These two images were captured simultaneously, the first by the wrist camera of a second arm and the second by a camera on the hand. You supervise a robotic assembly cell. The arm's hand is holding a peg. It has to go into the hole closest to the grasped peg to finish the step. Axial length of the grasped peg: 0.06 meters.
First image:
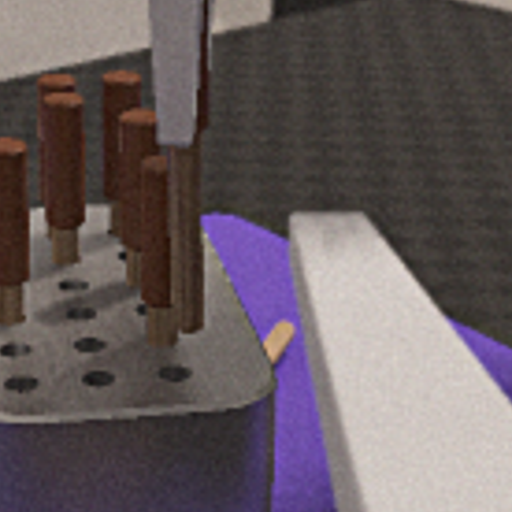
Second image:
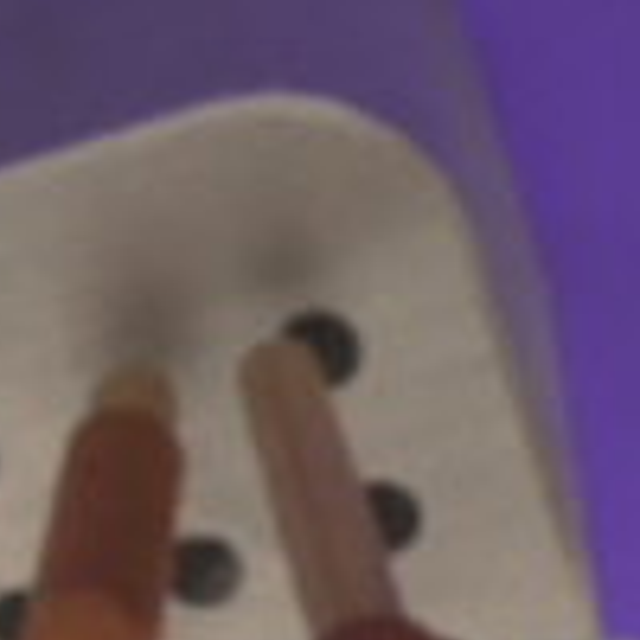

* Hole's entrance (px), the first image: x=174, y=373
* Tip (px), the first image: x=188, y=324
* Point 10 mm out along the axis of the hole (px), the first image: x=175, y=317
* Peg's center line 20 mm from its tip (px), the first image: x=185, y=217
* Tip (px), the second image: x=278, y=377
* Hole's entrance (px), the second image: x=318, y=352
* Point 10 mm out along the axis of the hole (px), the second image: x=315, y=418
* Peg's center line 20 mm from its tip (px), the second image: x=326, y=528
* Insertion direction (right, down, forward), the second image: [-0.04, -0.51, 0.86]
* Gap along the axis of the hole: 7.9 mm
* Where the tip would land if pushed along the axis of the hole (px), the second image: x=282, y=326
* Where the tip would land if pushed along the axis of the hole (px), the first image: x=187, y=368
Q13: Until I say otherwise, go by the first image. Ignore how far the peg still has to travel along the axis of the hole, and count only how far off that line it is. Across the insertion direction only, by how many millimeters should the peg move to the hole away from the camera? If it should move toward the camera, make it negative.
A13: -1.9 mm
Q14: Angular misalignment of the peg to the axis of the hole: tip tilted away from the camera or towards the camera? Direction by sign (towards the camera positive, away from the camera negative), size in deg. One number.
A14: -9
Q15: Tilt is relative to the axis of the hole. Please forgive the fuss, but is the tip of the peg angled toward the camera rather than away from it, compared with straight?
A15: No
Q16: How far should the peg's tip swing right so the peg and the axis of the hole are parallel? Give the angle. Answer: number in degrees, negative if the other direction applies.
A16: -2
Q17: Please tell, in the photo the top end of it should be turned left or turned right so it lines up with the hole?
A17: right
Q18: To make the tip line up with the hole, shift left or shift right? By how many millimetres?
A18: 2.1 mm left
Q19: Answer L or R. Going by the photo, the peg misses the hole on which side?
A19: R
